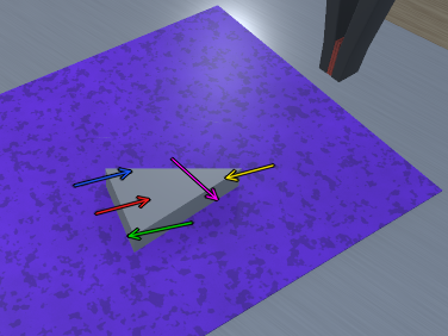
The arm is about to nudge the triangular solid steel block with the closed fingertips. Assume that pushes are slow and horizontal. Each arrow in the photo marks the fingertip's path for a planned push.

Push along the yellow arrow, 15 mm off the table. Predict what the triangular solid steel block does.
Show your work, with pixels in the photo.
The push goes from [273, 165] to [226, 177].
In the photo, it goes mostly left.
The center of mass is at [160, 198].
The push's line passes through the center of mass.
Pushing left, through the center of mass, slides it with almost no turn.
Answer: It slides along with almost no turn.
